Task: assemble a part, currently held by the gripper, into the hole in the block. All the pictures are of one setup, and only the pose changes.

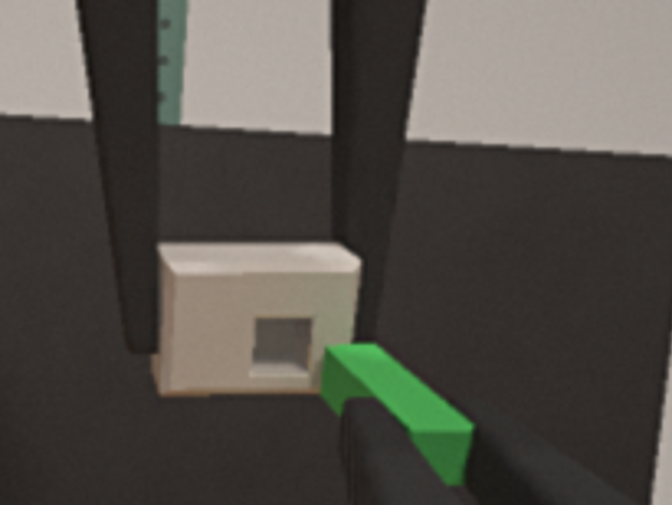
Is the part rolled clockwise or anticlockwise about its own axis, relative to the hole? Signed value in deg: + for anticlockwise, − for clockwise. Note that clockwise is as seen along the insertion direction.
0
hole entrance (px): (282, 346)

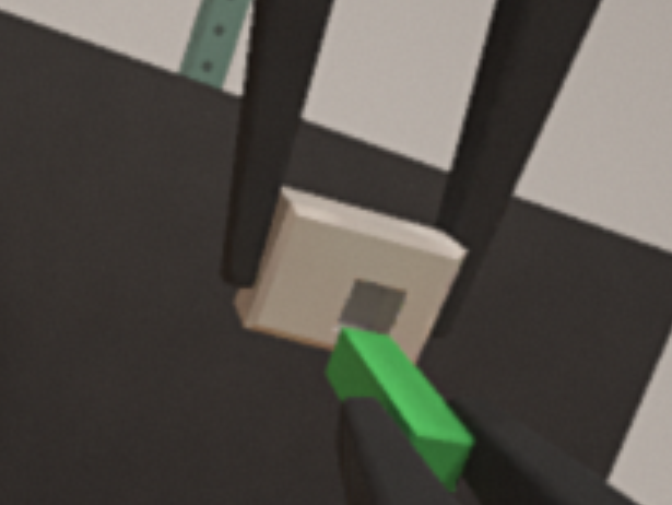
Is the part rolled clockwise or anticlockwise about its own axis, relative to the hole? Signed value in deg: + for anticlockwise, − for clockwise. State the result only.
+4
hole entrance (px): (371, 311)

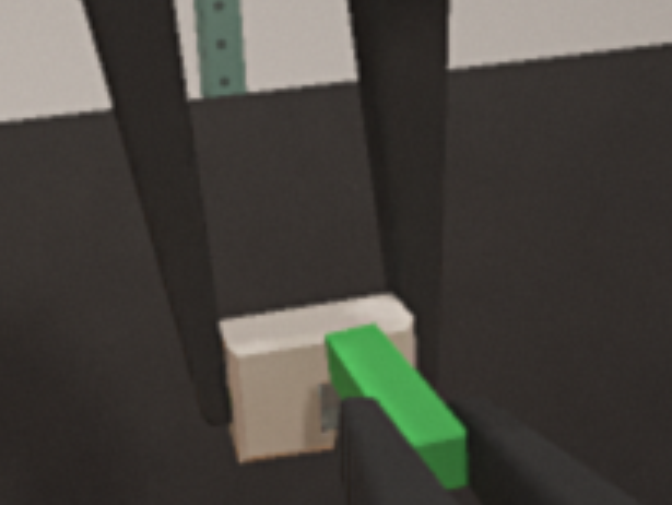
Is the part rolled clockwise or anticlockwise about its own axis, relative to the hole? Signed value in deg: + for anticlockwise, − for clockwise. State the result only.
+4
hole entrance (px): (348, 405)

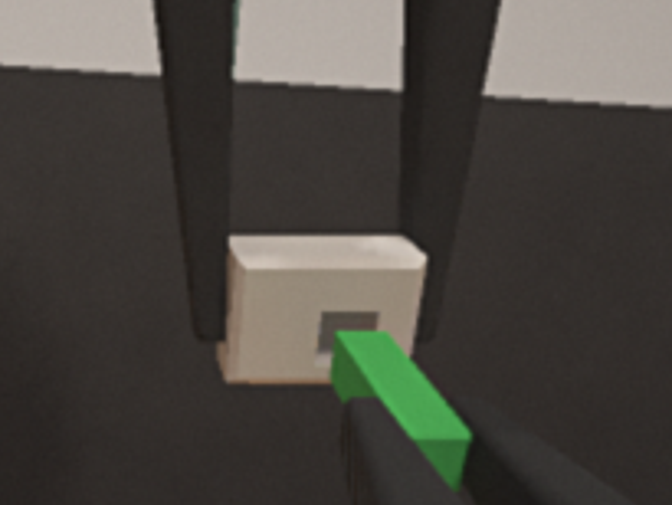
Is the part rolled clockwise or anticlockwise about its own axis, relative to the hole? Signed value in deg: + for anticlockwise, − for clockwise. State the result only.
0
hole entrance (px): (346, 338)
